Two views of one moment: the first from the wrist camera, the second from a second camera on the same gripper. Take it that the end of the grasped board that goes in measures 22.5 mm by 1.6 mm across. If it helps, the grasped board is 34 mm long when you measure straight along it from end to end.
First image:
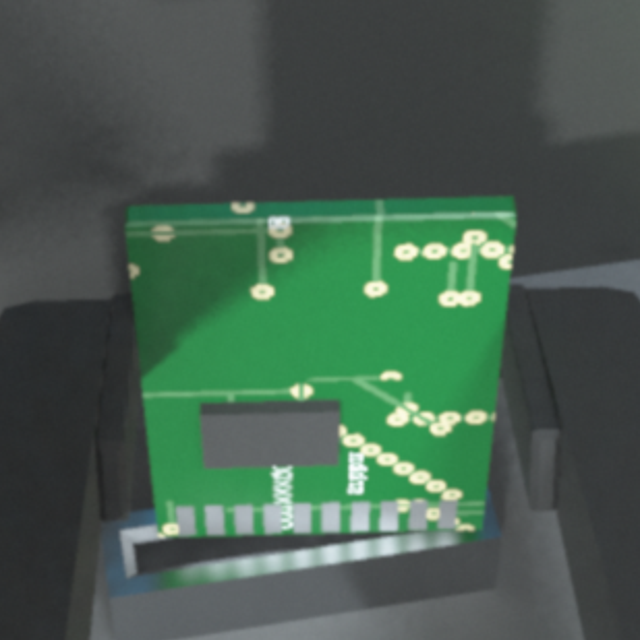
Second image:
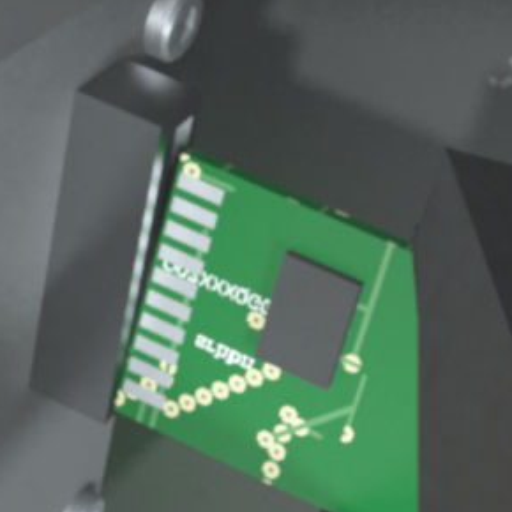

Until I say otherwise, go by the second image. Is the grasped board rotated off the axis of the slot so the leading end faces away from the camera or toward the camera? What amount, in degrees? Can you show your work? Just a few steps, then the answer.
If it were straight, the grasped board would be seen about 72° from end-on
It's seen about 72° from end-on
Its tail end leans 72 - 72 = 0°
So: 0°

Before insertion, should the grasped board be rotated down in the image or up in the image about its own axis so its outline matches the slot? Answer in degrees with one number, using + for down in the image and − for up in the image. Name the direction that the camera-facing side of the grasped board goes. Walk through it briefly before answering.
Across its leading end, its midline runs from (117, 405) to (185, 149)
Matched to the slot, that would run from (127, 395) to (175, 157)
So it's rolled about 9° up in the image
So: 9

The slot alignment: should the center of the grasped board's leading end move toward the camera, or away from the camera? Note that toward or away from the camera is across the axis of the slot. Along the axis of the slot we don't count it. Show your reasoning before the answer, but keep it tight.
The second image: leading end at (150, 281), slot at (152, 264)
The first image: leading end at (319, 524), slot at (299, 526)
Let g be the gap along the axis, d the offset away from the second image's camera, and s the offset downward in the second image
s ≈ 1.3 mm
In the second image it looks 0.4 mm out along the axis: 0.95 g + 0.31 d = 0.4
In the first image it looks 0.1 mm out along the axis: 0.53 g + 0.75 d - 0.4 s = 0.1
Solving: g = 0.2 mm, d = 0.7 mm
So: Toward
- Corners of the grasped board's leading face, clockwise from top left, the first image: (159, 519), (479, 511), (481, 530), (158, 538)
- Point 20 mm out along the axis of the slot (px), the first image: (296, 354)
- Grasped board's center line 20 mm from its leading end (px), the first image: (319, 351)
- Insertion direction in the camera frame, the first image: [0.02, 0.68, 0.73]
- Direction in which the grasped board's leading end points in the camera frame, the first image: [0.02, 0.68, 0.73]
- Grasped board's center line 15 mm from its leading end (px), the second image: (327, 362)
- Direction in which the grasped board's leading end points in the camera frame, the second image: [-0.90, -0.39, 0.22]
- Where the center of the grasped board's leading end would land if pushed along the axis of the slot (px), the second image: (148, 281)
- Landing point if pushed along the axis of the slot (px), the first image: (319, 526)

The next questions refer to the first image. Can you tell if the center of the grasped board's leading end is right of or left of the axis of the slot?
Right

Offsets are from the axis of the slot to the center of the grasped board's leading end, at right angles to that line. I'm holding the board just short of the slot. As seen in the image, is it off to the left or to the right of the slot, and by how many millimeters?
To the right, 1.4 mm

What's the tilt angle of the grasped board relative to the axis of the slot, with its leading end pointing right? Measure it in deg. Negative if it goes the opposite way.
0
